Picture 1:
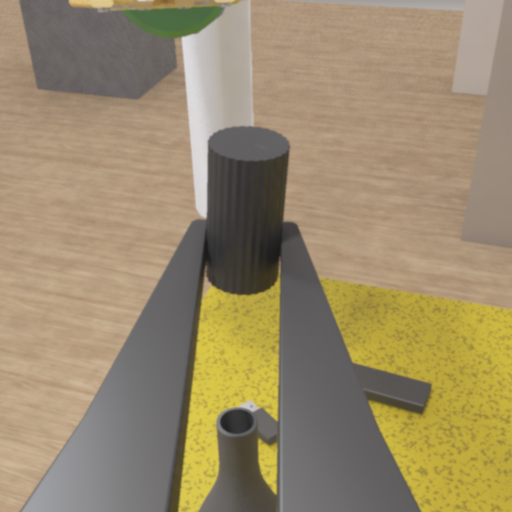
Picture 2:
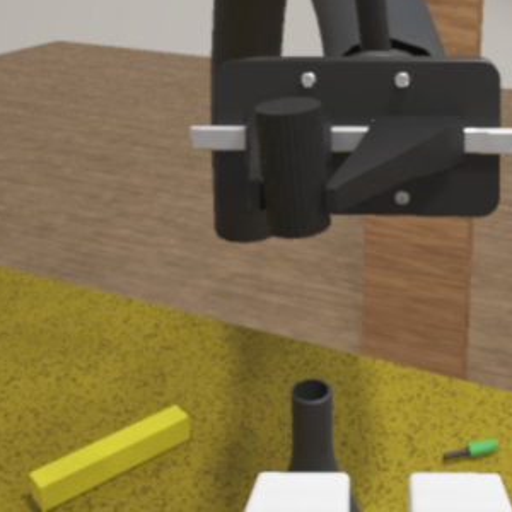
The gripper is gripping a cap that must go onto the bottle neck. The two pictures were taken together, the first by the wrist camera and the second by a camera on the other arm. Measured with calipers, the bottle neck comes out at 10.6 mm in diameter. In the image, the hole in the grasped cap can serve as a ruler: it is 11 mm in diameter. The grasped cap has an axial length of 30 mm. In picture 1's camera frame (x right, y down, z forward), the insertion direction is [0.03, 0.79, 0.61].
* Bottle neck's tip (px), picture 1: [236, 421]
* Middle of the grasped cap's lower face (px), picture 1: [242, 274]
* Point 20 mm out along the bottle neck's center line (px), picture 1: [233, 361]
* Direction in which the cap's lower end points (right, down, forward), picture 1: [-0.04, 0.78, 0.62]
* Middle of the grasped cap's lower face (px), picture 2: [298, 225]
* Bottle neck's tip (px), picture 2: [311, 390]
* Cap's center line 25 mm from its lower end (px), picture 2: [289, 125]
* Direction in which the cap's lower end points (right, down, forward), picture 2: [0.06, 0.96, 0.26]
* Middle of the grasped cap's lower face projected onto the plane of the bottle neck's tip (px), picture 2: [301, 388]
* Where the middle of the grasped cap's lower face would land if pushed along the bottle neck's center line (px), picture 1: [247, 422]
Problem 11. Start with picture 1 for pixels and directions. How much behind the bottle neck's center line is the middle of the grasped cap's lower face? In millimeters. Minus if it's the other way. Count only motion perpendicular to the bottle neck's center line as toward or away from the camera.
-0.5
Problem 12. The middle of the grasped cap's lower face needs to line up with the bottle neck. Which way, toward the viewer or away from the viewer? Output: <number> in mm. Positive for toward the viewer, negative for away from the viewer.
-0.5
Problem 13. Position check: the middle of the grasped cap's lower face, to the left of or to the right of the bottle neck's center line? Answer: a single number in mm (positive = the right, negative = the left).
+2.6
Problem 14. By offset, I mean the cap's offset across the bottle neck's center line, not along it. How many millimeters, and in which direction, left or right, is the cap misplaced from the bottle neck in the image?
2.6 mm, right
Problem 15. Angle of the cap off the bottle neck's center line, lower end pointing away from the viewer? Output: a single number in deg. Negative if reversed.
0
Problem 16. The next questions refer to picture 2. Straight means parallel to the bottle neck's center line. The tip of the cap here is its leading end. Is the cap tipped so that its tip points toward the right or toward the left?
Its tip points toward the right.
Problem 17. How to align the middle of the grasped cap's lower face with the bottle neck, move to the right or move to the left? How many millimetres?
Right, 2.5 mm
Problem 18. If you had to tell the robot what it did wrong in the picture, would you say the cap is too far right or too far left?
I'd say it's too far left.
